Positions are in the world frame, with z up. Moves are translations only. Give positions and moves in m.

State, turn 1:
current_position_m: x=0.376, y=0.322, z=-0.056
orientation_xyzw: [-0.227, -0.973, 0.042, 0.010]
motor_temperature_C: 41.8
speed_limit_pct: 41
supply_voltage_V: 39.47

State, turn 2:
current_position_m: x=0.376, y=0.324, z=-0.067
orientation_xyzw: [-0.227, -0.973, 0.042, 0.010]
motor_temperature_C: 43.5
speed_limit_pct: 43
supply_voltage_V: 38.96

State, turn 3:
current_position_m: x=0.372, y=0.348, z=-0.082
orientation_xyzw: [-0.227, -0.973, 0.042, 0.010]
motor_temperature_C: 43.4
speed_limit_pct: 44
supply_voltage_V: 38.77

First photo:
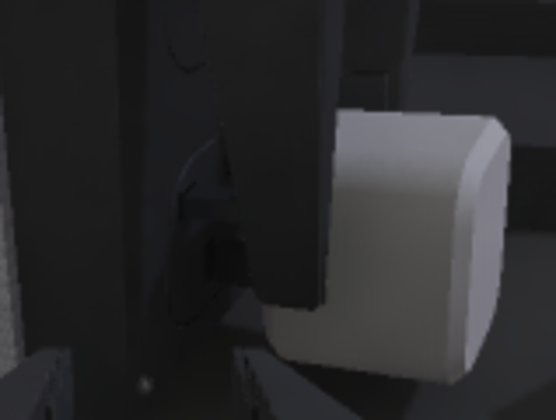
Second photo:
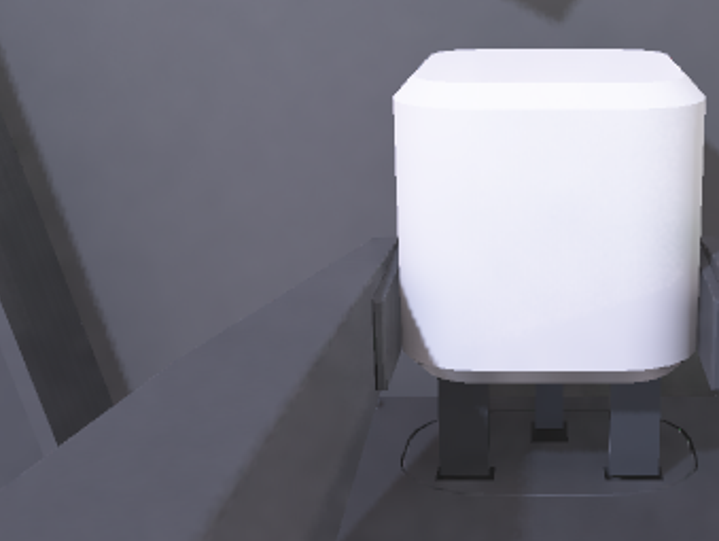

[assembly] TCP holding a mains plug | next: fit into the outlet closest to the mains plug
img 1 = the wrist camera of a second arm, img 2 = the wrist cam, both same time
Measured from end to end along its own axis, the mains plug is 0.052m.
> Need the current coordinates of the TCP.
x=0.372, y=0.348, z=-0.082
